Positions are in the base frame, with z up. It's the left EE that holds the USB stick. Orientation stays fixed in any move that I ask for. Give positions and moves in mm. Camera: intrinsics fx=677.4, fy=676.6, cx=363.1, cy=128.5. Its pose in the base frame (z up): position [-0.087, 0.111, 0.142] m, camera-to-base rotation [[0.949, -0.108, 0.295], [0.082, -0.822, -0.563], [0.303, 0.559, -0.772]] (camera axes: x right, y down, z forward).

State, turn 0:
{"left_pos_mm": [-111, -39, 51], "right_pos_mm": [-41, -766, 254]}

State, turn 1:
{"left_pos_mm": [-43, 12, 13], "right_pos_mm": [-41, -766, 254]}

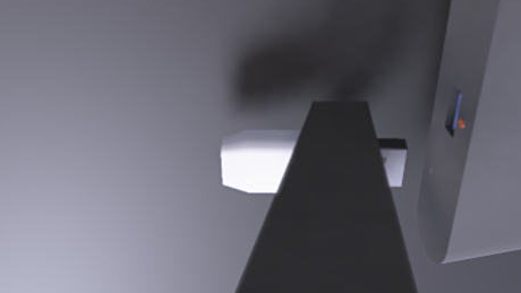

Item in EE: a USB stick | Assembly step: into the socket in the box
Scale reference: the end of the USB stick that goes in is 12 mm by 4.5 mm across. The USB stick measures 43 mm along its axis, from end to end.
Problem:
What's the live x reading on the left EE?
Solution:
-43
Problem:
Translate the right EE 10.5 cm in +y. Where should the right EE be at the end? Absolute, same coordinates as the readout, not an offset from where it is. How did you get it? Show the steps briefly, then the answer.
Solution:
Now at [-41, -766, 254]
Move by [0, 105, 0]
x: -41 + 0 = -41
y: -766 + 105 = -661
z: 254 + 0 = 254
=> [-41, -661, 254]
